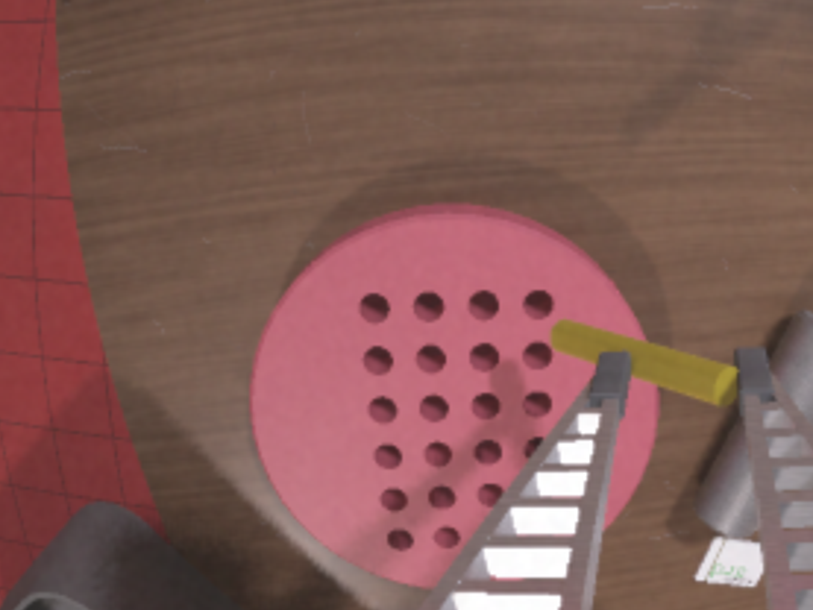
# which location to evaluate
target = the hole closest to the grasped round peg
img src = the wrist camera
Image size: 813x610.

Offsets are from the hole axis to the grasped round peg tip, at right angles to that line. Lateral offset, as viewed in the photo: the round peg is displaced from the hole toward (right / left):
Right
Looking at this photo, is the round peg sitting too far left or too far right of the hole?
It's sitting too far right.
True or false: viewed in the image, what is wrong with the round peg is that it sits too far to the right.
True
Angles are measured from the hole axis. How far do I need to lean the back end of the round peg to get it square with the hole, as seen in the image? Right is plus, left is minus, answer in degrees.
-32°
